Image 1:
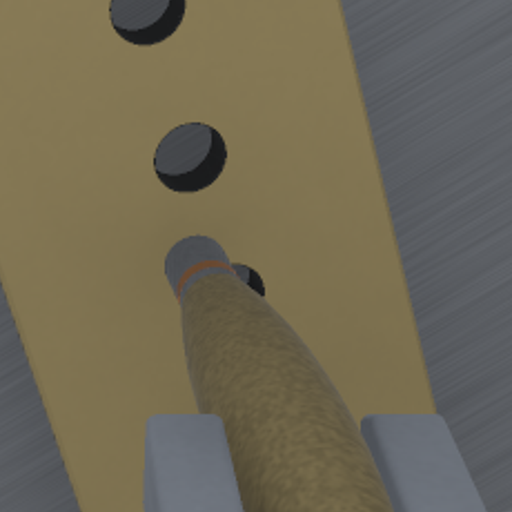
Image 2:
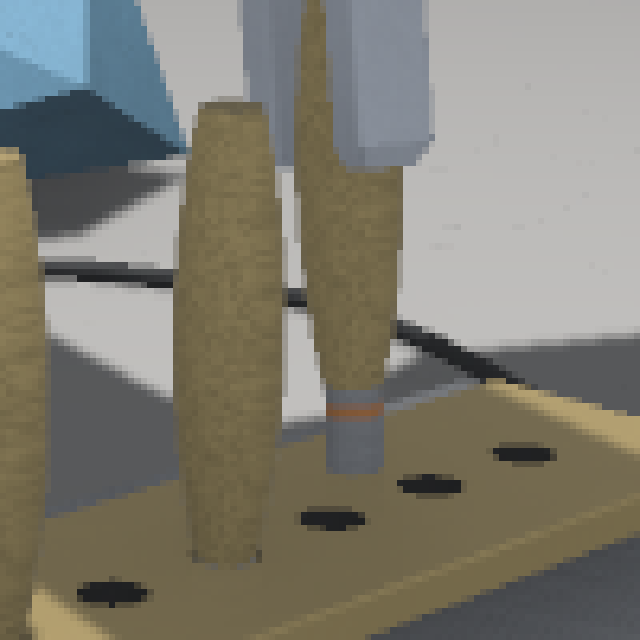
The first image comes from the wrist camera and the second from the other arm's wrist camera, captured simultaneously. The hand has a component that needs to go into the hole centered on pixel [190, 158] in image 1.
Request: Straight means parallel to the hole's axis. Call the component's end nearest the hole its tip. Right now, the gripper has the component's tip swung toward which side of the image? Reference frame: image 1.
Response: Right

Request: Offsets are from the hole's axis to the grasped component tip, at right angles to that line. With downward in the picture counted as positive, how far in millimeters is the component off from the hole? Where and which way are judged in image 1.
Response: +8.0 mm

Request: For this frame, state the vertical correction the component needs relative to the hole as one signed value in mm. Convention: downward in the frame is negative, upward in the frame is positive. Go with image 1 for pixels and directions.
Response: +8.0 mm
